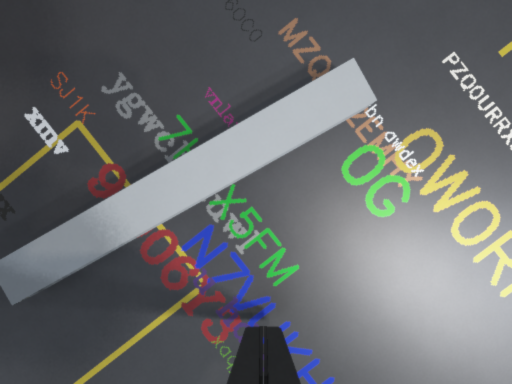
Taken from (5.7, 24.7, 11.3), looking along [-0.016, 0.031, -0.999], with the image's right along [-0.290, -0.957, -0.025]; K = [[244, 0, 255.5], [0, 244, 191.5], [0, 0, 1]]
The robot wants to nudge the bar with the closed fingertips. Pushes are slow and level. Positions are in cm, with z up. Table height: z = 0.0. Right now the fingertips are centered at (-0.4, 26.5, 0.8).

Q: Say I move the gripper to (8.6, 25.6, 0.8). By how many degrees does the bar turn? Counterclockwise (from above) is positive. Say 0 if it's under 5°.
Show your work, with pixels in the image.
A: The push goes from (263, 330) to (221, 126).
In the image, it goes mostly up.
The center of mass is at (182, 185).
The push's line passes right of the center of mass.
Pushing up, right of the center of mass, turns it counterclockwise.
Answer: 18

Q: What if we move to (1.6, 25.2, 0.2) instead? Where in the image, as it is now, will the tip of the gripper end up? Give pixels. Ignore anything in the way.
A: (276, 274)
